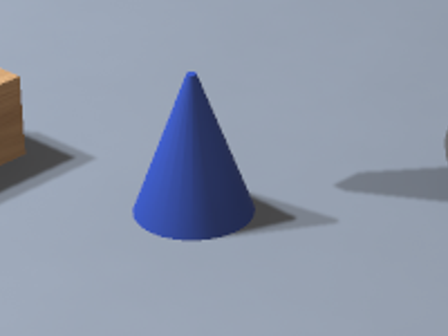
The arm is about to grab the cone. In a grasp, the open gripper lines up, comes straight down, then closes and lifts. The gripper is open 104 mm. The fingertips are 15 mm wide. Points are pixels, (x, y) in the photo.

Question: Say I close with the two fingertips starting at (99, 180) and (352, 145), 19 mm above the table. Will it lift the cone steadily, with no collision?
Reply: Yes.
